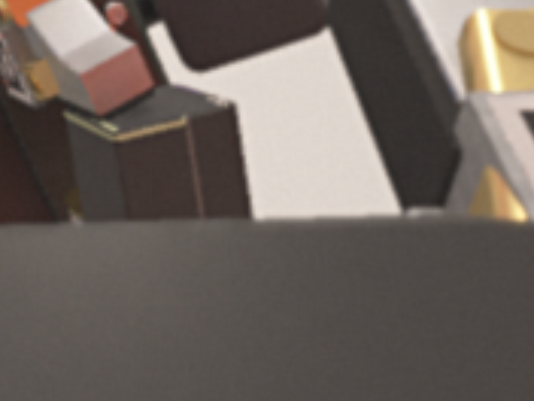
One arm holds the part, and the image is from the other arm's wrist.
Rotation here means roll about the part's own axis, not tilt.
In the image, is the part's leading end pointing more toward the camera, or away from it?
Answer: Toward

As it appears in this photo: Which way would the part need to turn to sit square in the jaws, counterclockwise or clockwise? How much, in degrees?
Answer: Counterclockwise, 15.6 degrees
